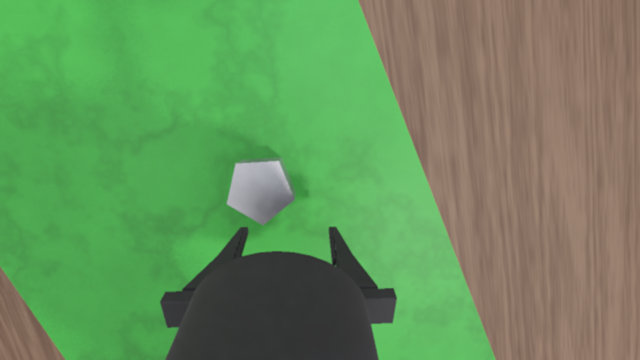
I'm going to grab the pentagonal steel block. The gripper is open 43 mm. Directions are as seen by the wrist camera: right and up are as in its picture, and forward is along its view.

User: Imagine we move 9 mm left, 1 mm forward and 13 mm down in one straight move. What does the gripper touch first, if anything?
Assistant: Nothing

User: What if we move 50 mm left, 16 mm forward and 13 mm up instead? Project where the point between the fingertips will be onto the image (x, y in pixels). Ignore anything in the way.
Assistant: (206, 202)

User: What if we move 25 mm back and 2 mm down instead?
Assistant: (283, 242)

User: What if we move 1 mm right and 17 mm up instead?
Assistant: (290, 197)

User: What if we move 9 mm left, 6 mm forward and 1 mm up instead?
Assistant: (273, 225)

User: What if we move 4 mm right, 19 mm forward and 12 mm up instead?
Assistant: (298, 203)

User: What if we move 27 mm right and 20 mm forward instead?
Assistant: (337, 224)
